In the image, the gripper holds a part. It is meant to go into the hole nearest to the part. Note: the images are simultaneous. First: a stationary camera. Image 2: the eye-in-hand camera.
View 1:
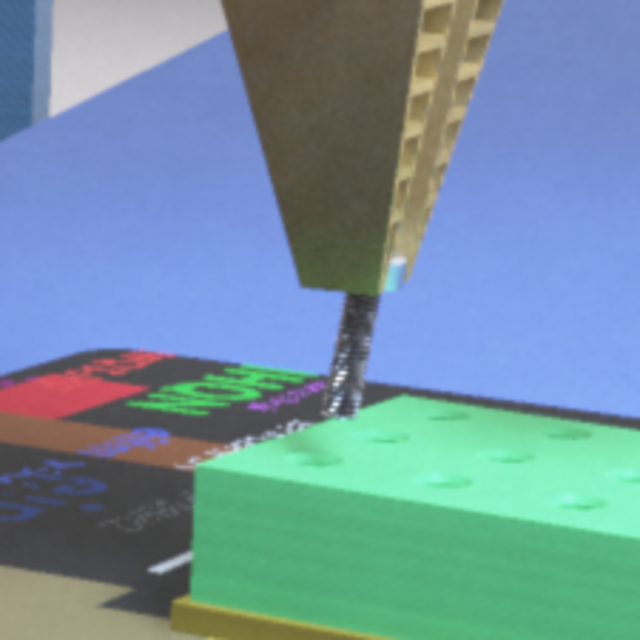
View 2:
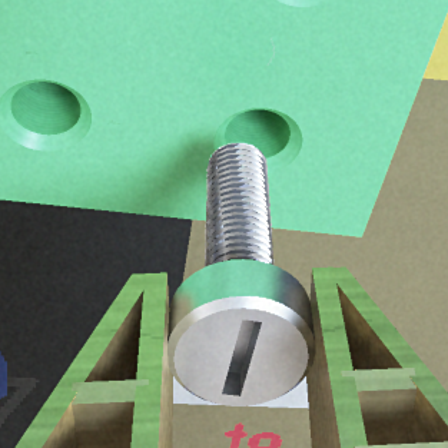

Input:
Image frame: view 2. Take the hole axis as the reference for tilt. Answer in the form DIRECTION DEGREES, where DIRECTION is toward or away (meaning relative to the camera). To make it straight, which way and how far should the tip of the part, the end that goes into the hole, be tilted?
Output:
toward 9
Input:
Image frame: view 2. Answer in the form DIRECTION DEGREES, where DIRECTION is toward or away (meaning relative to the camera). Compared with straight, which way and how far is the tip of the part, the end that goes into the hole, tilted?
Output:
away 9
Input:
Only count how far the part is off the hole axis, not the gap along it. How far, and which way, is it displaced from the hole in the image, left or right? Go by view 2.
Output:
2.3 mm left
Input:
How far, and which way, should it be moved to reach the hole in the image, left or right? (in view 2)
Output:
2.3 mm right
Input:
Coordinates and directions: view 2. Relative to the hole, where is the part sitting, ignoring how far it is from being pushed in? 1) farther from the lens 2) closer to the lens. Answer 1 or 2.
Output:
2
